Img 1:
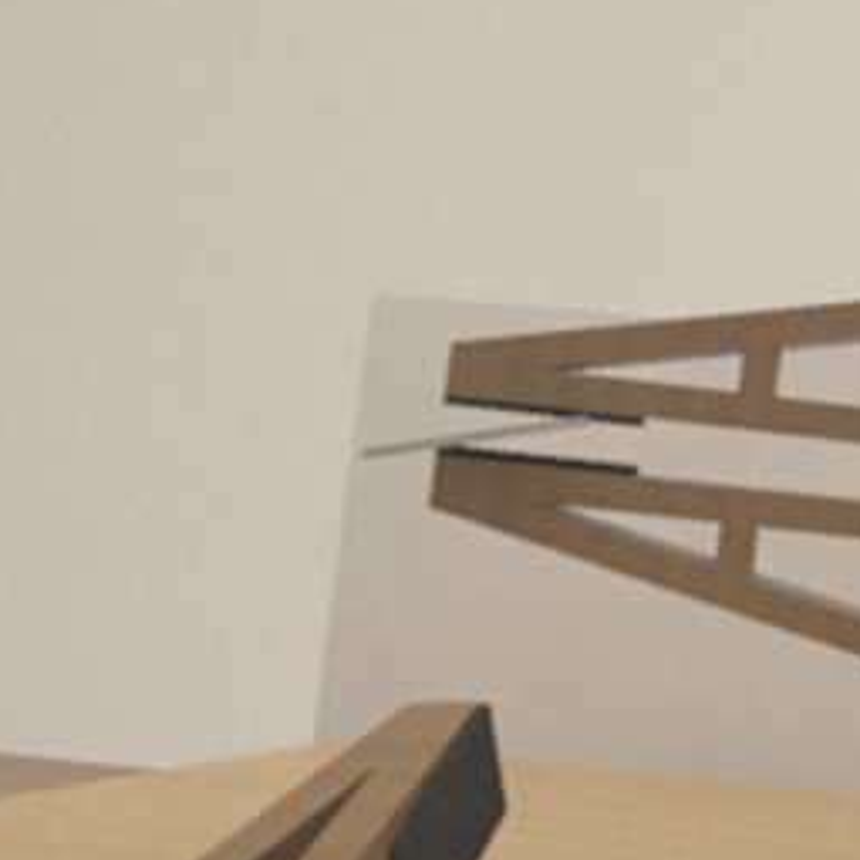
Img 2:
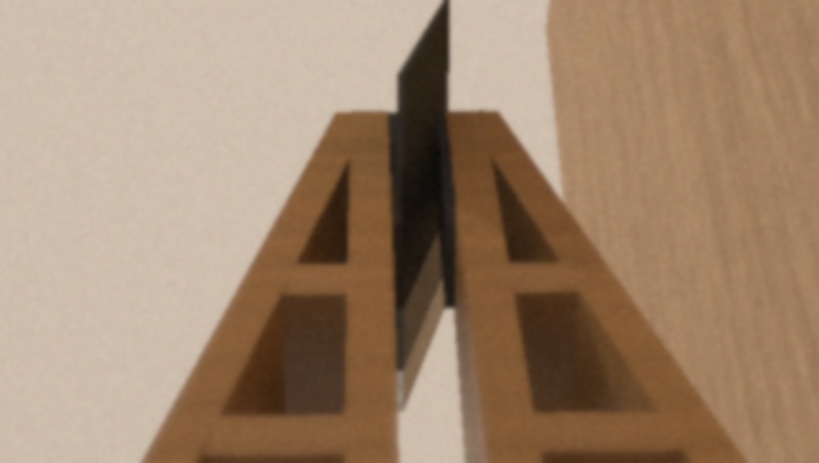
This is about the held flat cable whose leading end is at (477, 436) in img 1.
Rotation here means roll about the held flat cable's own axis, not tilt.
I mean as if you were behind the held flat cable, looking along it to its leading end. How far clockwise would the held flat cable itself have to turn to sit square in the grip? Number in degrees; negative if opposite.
-16
